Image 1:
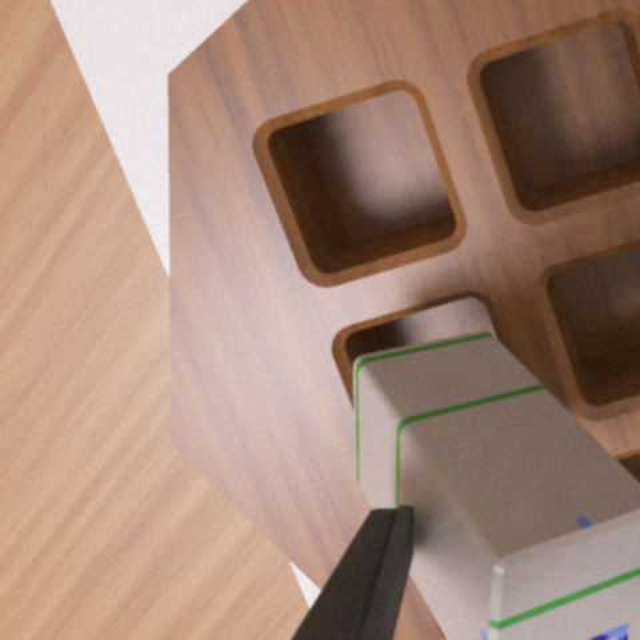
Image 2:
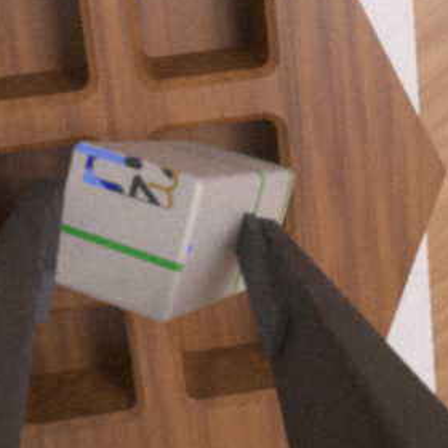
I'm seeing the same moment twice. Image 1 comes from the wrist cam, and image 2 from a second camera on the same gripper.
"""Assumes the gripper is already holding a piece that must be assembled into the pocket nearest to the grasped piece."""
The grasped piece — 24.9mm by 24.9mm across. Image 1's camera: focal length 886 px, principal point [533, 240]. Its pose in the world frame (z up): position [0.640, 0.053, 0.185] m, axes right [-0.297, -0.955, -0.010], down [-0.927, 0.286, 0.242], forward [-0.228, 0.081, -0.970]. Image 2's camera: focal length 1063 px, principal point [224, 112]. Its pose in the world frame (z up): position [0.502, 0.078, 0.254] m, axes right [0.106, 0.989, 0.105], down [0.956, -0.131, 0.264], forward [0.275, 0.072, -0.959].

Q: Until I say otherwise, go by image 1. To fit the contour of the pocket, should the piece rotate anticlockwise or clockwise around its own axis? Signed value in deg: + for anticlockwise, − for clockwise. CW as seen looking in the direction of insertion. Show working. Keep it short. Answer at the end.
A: Across its leading end, its midline runs from [357, 418] to [482, 388]
Matched to the pocket, that would run from [361, 436] to [479, 370]
So it's rolled about 19° clockwise
Answer: 19
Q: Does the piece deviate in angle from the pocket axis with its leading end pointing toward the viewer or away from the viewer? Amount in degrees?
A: toward, 1°
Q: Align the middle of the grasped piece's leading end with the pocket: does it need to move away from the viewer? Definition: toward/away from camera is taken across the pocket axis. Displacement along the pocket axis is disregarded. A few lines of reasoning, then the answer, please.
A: Image 1: leading end at [421, 402], pocket at [432, 386]
Image 2: leading end at [228, 210], pocket at [221, 186]
Let g be the gap along the axis, d the offset away from image 1's camera, and s the offset to the right in image 1
s ≈ -1.0 mm
In image 1 it looks 3.2 mm out along the axis: 0.41 g + 0.91 d + 0.01 s = 3.2
In image 2 it looks 5.2 mm out along the axis: 0.35 g - 0.66 d - 0.66 s = 5.2
Solving: g = 10.6 mm, d = -1.3 mm
Answer: yes
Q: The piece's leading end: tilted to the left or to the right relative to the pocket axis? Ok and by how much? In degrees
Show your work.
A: Leading end at [421, 402]
50 mm back along its center line: [574, 604]
If it were straight, that would be at [365, 580]
The difference has a component of 213.2 px to the right
At about 8.07 px/mm, that's 213.2 / 8.07 = 26.4 mm
Its back end leans asin(26.4 / 50) = 32° that way, so its leading end points to the left
Answer: left, 32°
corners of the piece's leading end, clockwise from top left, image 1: [356, 357], [485, 331], [478, 441], [357, 474]
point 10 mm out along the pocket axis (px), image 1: [426, 409]
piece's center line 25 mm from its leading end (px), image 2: [181, 219]
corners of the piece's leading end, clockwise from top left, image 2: [193, 143], [292, 173], [264, 279], [167, 246]
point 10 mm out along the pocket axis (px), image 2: [226, 202]
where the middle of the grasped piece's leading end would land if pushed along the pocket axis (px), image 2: [223, 193]
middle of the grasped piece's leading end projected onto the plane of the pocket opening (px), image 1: [429, 378]
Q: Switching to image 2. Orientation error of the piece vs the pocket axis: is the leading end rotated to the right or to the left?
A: right
